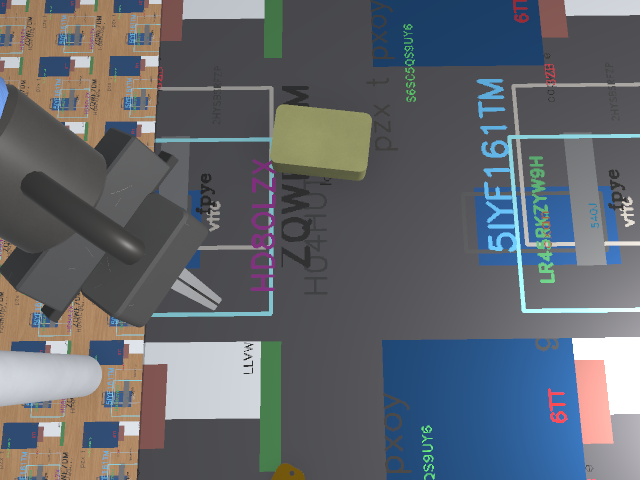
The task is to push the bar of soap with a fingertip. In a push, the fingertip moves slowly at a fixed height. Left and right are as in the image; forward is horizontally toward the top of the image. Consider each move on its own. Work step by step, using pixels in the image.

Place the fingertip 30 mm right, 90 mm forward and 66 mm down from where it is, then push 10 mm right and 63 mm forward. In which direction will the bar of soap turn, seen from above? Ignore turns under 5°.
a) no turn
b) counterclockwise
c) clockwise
Center of mass: (321, 142)
Path: (268, 205) to (281, 135)
Looking along the push, its line passes 35 mm left of the center of mass.
Pushing on the left turns it clockwise.
Answer: c

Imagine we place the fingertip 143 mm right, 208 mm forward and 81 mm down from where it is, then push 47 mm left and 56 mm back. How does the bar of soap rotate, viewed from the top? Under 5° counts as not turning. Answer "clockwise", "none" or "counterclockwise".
Center of mass: (321, 142)
Path: (395, 85) to (344, 143)
Looking along the push, its line passes 14 mm left of the center of mass.
Pushing on the left turns it clockwise.
Answer: clockwise

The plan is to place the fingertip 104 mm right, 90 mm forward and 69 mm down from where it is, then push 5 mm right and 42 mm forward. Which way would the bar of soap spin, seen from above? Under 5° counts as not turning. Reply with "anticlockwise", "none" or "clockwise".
Center of mass: (321, 142)
Path: (354, 206) to (359, 159)
Looking along the push, its line passes 35 mm right of the center of mass.
Pushing on the right turns it counterclockwise.
Answer: anticlockwise

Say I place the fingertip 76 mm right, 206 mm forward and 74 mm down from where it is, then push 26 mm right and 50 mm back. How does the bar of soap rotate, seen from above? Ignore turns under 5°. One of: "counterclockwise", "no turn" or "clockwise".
Center of mass: (321, 142)
Path: (322, 84) to (352, 136)
Looking along the push, its line passes 27 mm left of the center of mass.
Pushing on the left turns it clockwise.
Answer: clockwise

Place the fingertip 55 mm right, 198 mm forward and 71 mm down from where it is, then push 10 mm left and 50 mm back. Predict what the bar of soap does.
Center of mass: (321, 142)
Path: (299, 90) to (288, 143)
Looking along the push, its line passes 28 mm right of the center of mass.
Pushing on the right turns it counterclockwise.
Answer: It slides, and turns counterclockwise by about 35° (seen from above).
